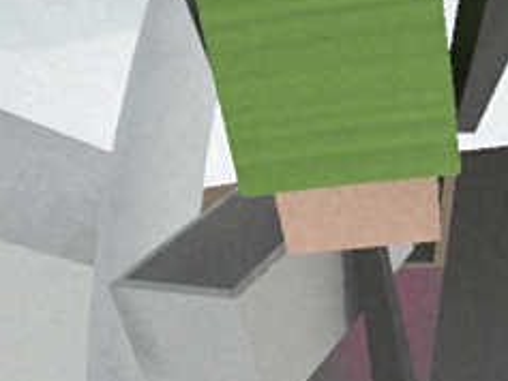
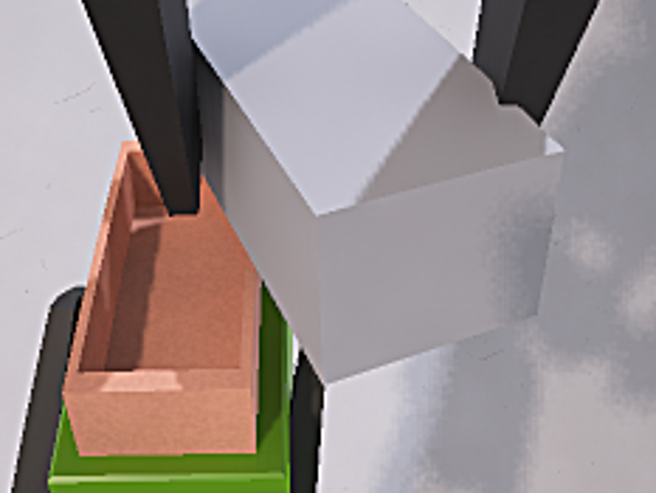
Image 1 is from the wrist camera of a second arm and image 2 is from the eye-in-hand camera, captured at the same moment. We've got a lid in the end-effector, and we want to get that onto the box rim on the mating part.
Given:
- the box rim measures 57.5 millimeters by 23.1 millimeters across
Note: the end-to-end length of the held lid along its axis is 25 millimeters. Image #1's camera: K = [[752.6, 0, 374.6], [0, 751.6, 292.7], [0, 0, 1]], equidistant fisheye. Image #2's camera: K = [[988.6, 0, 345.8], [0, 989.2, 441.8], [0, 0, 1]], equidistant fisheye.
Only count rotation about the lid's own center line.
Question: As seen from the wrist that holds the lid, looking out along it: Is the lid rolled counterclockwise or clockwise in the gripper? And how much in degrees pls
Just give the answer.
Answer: Counterclockwise, 22°
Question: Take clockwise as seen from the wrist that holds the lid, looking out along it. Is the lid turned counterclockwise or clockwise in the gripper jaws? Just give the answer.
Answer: Counterclockwise
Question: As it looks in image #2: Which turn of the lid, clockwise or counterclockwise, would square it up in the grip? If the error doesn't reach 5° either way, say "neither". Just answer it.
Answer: Clockwise
